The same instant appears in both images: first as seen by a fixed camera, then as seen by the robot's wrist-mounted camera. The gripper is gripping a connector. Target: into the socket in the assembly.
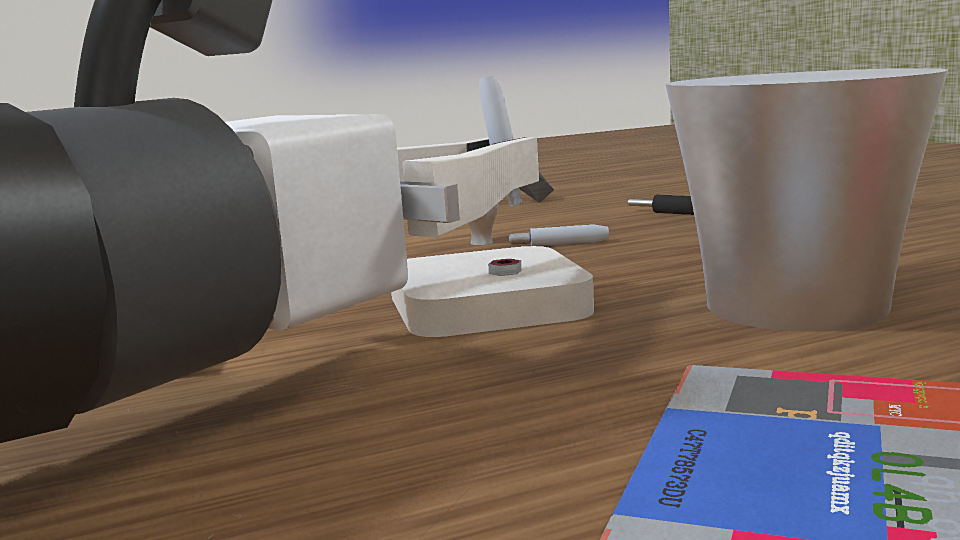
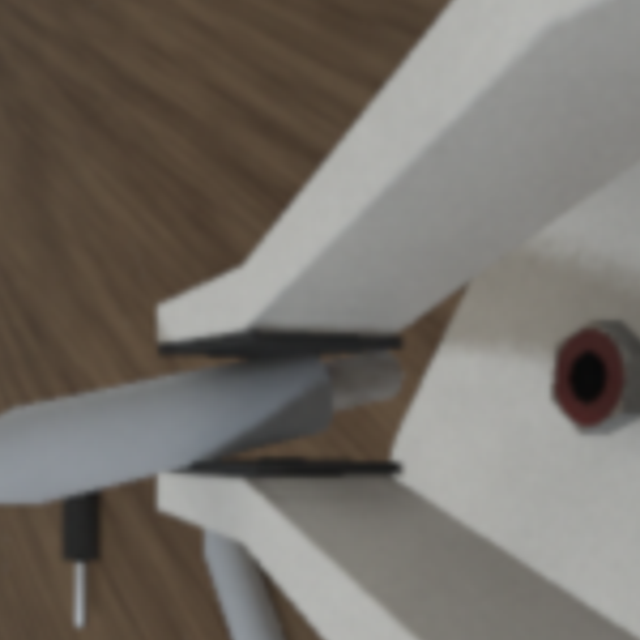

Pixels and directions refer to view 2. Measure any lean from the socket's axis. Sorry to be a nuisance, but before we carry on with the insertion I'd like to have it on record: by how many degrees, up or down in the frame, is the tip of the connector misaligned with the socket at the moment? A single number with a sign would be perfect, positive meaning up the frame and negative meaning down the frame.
+12°

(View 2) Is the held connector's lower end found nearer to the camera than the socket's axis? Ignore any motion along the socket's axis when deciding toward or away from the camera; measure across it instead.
no

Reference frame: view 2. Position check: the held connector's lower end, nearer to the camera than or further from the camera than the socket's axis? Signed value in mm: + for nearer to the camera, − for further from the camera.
-8.6
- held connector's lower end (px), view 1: [515, 205]
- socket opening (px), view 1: [504, 262]
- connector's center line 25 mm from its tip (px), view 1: [501, 142]
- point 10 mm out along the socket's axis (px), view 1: [503, 236]
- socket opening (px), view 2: [587, 377]
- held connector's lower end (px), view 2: [392, 372]
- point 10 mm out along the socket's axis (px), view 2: [518, 375]
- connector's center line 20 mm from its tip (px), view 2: [237, 407]
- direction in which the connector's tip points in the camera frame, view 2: [0.88, -0.21, 0.43]
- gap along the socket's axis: 20.8 mm
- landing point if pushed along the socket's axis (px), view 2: [536, 375]
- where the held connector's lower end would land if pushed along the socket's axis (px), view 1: [518, 257]

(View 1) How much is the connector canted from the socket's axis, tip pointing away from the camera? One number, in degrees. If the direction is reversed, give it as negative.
-7
